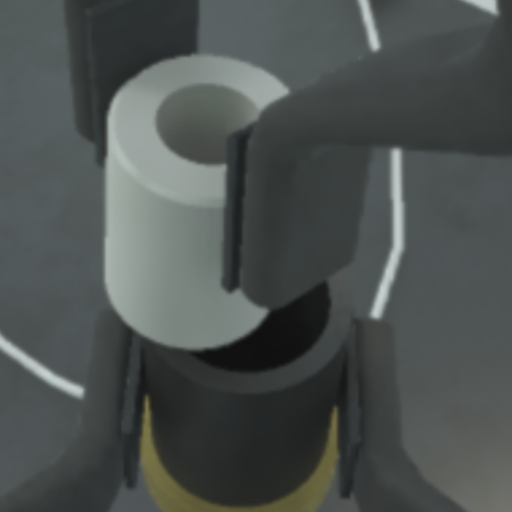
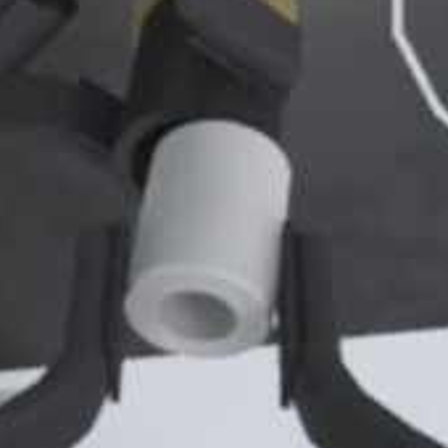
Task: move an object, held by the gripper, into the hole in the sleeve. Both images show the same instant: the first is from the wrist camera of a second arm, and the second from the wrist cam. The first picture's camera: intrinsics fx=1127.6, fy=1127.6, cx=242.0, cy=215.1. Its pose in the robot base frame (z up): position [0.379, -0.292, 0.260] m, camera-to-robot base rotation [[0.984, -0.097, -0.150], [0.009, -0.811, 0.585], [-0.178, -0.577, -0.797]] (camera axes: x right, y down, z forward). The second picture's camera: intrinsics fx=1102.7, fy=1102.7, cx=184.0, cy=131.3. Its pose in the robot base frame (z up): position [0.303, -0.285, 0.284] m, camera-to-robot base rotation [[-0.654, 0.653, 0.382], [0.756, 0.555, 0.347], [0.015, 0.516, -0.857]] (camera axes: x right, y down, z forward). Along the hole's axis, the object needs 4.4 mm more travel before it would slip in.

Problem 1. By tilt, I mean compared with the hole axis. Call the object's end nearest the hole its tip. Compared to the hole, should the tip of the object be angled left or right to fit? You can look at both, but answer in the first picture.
Right.
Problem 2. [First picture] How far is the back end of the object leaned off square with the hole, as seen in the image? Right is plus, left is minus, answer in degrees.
4.6°
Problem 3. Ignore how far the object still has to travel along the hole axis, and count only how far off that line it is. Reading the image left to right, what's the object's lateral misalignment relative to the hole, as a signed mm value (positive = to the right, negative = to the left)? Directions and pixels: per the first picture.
-5.7 mm
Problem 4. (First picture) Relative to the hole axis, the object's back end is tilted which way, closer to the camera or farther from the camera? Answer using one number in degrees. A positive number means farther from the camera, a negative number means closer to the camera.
0.2
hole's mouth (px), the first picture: (246, 298)
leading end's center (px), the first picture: (191, 274)
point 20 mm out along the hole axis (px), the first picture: (253, 177)
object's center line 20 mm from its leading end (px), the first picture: (207, 145)
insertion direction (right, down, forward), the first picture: [-0.03, 0.61, 0.79]
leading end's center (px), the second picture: (221, 170)
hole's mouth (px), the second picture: (195, 170)
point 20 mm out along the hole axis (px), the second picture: (180, 284)
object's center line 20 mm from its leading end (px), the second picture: (199, 296)
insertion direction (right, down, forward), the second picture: [0.10, -0.65, 0.75]
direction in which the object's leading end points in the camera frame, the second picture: [0.14, -0.70, 0.70]
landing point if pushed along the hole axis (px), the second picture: (223, 147)
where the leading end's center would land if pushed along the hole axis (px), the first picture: (191, 298)
